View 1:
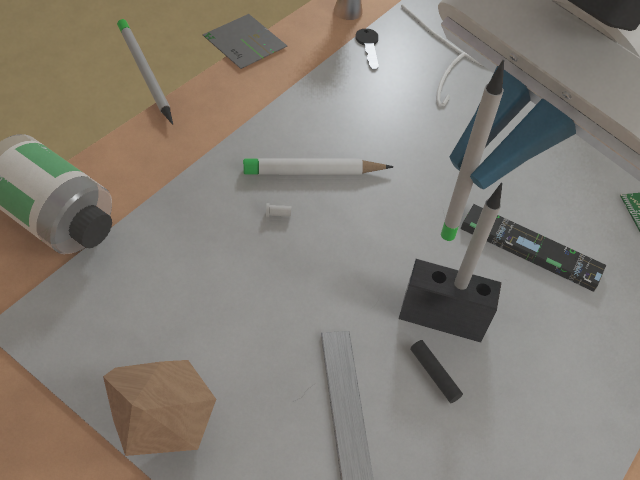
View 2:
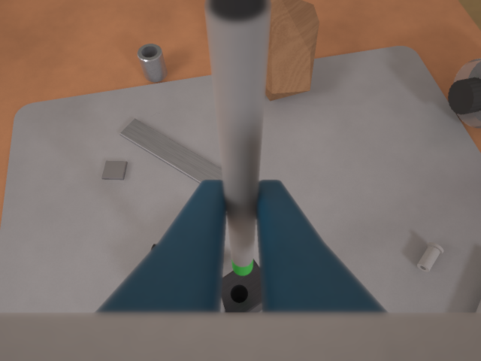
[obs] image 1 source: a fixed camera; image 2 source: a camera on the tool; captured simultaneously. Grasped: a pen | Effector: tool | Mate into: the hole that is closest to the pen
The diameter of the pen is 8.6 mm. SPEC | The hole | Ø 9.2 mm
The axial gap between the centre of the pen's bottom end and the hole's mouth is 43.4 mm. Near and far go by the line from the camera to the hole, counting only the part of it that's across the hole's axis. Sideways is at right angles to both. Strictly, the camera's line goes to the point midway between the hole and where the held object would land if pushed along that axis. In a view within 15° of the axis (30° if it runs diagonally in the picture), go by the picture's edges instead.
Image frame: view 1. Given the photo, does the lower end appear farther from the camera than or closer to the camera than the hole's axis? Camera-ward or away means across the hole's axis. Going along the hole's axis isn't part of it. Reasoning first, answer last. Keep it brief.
Lower end at (447, 235), hole at (439, 277)
Gap along the axis ≈ 43.4 mm
Pushed straight in, it lands at (433, 278)
Its miss has a component of 3.1 px closer to the camera
Scale that way ≈ 1.29 px/mm
Offset = 3.1 / 1.29 = 2.4 mm
=> Closer
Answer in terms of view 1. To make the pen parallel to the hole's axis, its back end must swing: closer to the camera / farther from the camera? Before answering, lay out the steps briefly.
If it were straight, the pen would be seen about 40° from end-on
It's seen about 37° from end-on
Its back end leans 40 - 37 = 3° closer to the camera, so its lower end points farther from the camera
=> Farther
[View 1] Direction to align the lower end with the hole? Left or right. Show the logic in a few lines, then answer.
Lower end at (447, 235), hole at (439, 277)
Gap along the axis ≈ 43.4 mm
Pushed straight in, it lands at (433, 278)
Its miss has a component of 5.3 px left
Scale that way ≈ 1.63 px/mm
Offset = 5.3 / 1.63 = 3.3 mm
=> Right
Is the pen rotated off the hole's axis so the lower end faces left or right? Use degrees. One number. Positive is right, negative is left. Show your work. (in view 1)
Lower end at (447, 235)
50 mm back along its center line: (465, 180)
If it were straight, that would be at (467, 178)
The difference has a component of 1.7 px left
At about 1.93 px/mm, that's 1.7 / 1.93 = 0.9 mm
Its back end leans asin(0.9 / 50) = 1° that way, so its lower end points right
=> 1
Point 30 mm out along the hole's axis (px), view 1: (449, 248)
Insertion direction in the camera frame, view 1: [-0.08, 0.60, 0.79]
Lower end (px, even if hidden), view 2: (242, 266)
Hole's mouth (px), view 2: (239, 293)
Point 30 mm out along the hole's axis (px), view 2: (238, 281)
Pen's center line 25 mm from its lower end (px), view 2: (242, 245)
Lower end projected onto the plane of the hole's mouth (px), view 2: (242, 286)
